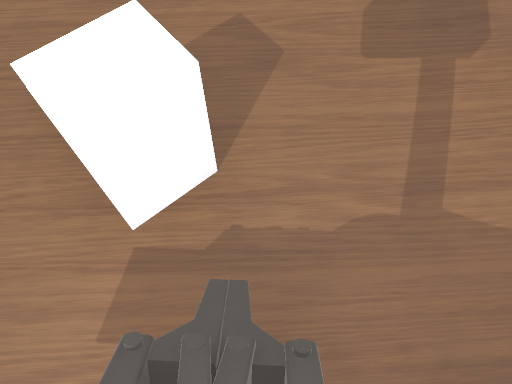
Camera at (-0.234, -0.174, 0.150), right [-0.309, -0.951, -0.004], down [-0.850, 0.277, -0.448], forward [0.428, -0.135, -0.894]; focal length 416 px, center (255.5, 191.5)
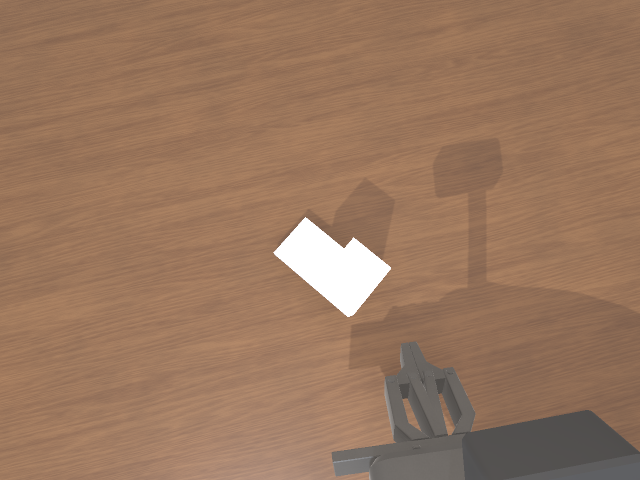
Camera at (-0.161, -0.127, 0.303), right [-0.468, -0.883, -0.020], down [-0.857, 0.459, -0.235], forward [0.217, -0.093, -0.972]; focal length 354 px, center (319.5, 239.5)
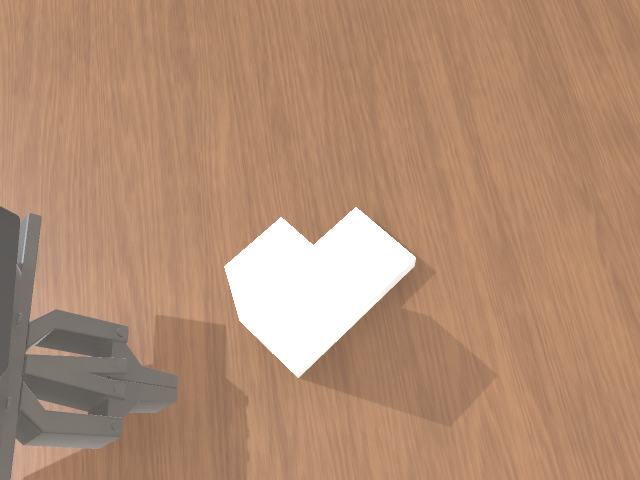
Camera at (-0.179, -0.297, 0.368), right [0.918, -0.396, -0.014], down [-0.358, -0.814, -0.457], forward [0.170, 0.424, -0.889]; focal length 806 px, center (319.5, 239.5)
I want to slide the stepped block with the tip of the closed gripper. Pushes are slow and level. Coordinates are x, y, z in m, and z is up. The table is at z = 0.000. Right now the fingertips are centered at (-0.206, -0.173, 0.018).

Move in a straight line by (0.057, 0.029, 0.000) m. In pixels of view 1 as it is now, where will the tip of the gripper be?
(107, 180)

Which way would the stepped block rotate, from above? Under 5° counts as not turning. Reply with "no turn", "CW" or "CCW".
CW

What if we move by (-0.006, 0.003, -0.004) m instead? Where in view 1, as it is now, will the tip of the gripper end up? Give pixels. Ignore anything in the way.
(225, 329)

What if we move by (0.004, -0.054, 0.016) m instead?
(393, 226)

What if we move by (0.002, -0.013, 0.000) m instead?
(264, 288)

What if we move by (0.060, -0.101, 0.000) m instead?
(425, 86)
